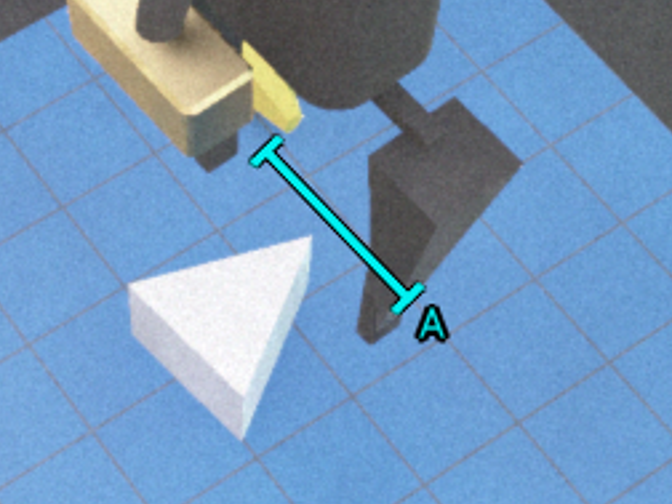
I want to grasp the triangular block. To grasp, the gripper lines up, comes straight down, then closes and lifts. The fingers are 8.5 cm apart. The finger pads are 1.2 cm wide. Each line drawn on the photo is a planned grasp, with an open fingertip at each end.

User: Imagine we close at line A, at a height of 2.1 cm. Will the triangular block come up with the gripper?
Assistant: No
